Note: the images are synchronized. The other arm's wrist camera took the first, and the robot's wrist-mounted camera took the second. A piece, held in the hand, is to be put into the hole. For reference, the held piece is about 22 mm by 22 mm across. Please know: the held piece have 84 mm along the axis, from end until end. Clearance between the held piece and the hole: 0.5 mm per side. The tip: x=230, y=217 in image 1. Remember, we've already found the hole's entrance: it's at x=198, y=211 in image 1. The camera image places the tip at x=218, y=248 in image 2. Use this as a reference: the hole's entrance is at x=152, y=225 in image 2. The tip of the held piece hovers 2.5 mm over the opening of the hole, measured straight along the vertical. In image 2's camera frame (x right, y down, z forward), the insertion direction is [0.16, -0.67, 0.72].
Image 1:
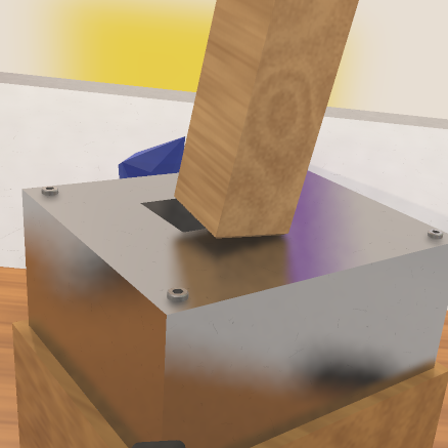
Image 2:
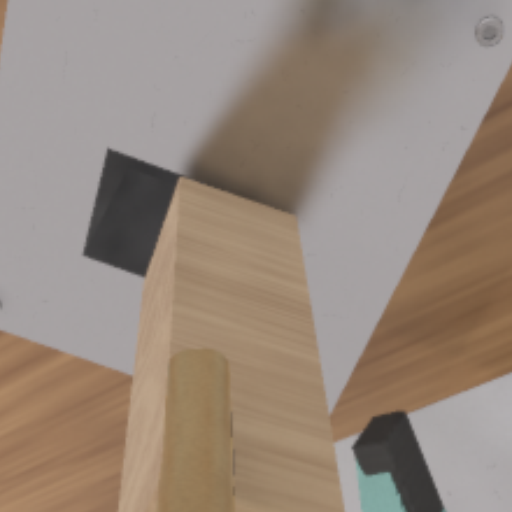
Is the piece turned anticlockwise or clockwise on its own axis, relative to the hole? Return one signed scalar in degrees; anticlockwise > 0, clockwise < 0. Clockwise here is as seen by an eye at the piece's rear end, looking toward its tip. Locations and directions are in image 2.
-2
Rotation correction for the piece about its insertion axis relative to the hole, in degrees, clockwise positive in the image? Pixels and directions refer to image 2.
-2
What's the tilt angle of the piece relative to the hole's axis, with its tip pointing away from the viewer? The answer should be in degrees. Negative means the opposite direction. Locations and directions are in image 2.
6
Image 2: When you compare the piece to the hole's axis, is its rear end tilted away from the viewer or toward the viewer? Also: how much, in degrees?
6 degrees toward
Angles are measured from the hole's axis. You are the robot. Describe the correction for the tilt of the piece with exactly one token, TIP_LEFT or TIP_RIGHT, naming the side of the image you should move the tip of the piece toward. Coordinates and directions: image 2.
TIP_RIGHT
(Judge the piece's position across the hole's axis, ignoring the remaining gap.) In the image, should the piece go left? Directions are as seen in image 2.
Yes
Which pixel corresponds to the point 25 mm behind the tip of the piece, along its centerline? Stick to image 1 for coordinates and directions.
x=254, y=126
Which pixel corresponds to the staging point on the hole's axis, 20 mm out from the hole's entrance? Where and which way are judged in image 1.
x=202, y=139
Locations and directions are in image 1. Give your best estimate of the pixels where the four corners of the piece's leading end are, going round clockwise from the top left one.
x=178, y=200, x=242, y=200, x=282, y=234, x=216, y=238
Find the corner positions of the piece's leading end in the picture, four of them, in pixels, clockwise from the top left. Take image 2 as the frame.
x=183, y=180, x=289, y=217, x=249, y=310, x=149, y=278
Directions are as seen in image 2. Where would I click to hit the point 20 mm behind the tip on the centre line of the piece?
x=218, y=301
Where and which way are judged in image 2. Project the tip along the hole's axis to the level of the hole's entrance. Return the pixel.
x=220, y=241
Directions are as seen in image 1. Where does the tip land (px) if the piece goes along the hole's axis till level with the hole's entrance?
x=229, y=226
